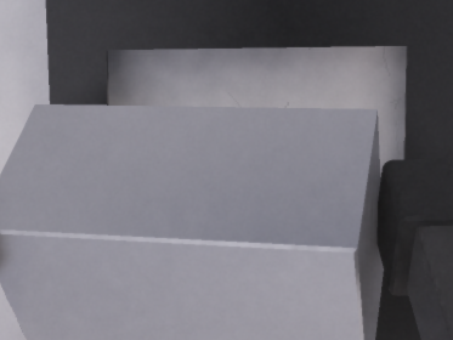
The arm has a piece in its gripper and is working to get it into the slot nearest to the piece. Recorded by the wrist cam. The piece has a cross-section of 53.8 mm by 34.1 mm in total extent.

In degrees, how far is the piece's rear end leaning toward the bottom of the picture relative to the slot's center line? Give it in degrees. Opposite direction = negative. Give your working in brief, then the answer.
Leading end at (215, 184)
20 mm back along its center line: (188, 277)
If it were straight, that would be at (206, 204)
The difference has a component of 78.8 px toward the bottom of the picture
At about 6.63 px/mm, that's 78.8 / 6.63 = 11.9 mm
Its rear end leans asin(11.9 / 20) = 37° that way, so its leading end points toward the top of the picture
Answer: 37
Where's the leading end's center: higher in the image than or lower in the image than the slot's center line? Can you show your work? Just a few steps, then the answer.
Leading end at (215, 184), slot at (255, 143)
Gap along the axis ≈ 22.3 mm
Pushed straight in, it lands at (222, 167)
Its miss has a component of 24.0 px toward the bottom of the picture
Scale that way ≈ 5.37 px/mm
Offset = 24.0 / 5.37 = 4.5 mm
Answer: Lower
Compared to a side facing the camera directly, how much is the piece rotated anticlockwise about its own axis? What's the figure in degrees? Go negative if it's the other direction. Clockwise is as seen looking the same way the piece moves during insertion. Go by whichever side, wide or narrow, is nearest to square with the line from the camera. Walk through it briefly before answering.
Across its leading end, its midline runs from (65, 179) to (378, 190)
Square to the camera, that would run from (60, 140) to (370, 229)
So it's rolled about 20° anticlockwise
Answer: 20
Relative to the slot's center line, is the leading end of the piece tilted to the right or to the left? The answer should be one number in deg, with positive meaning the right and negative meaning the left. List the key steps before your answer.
Leading end at (215, 184)
20 mm back along its center line: (188, 277)
If it were straight, that would be at (206, 204)
The difference has a component of 20.0 px to the left
At about 6.75 px/mm, that's 20.0 / 6.75 = 3.0 mm
Its rear end leans asin(3.0 / 20) = 9° that way, so its leading end points to the right
Answer: 9
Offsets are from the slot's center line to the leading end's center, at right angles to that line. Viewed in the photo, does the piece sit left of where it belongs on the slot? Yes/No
Yes
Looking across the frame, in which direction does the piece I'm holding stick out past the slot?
To the left.
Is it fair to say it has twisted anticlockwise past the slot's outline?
Yes
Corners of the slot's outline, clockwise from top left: (106, 50), (407, 45), (402, 236), (111, 235)
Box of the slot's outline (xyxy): [106, 45, 407, 236]
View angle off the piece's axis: 47°
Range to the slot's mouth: 18.5 cm
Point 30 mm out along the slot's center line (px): (250, 163)
